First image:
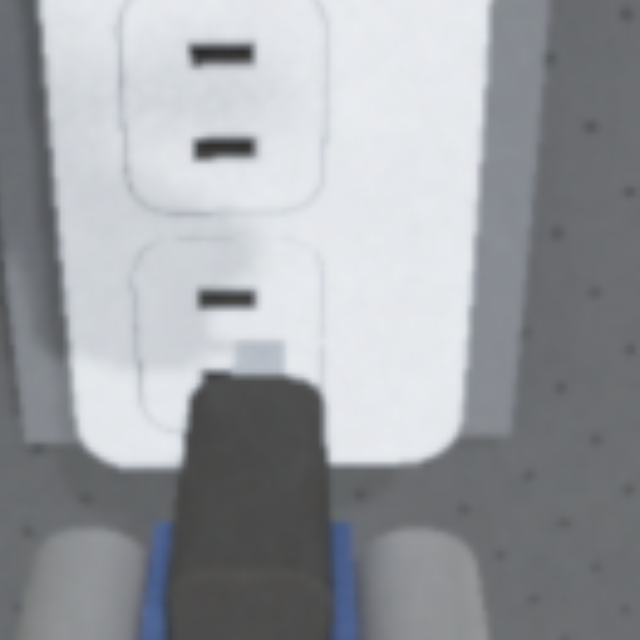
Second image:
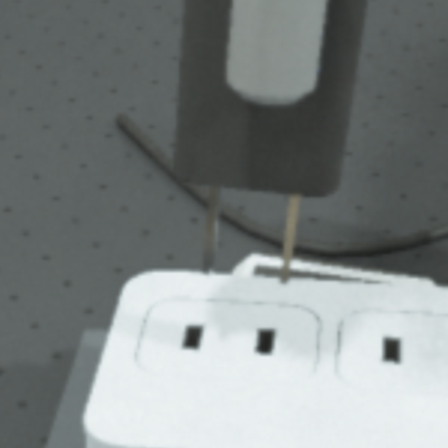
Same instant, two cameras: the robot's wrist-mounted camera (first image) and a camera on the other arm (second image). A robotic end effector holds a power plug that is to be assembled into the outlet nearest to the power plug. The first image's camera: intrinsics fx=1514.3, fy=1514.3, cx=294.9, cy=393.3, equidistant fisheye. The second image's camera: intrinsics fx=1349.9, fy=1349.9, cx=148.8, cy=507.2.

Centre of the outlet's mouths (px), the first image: [229, 339]
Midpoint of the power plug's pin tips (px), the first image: [261, 389]
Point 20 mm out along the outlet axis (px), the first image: [228, 427]
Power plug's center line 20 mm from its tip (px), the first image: [257, 479]
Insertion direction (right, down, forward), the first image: [-0.03, -0.57, 0.82]
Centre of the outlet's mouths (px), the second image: [229, 339]
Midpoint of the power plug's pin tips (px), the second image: [246, 271]
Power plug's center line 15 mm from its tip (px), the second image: [255, 188]
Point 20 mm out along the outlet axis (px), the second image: [231, 238]
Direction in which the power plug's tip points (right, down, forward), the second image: [-0.05, 0.77, 0.64]
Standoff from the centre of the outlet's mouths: 16 mm
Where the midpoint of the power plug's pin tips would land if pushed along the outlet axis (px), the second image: [244, 353]
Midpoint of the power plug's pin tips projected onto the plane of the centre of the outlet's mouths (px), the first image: [259, 319]
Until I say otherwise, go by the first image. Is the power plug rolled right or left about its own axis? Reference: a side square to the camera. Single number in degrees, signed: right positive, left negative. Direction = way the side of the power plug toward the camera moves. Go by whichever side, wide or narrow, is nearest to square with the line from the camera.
-3
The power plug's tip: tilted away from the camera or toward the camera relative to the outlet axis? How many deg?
Away, 4°
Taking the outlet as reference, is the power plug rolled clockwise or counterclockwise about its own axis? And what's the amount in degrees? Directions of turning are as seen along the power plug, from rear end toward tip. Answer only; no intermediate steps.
0°
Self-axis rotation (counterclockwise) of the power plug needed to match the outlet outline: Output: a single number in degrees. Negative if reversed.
0
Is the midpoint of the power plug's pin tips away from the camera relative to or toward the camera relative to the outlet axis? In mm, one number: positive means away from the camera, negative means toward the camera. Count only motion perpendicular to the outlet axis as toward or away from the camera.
-3
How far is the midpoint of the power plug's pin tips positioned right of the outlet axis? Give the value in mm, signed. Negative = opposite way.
+4
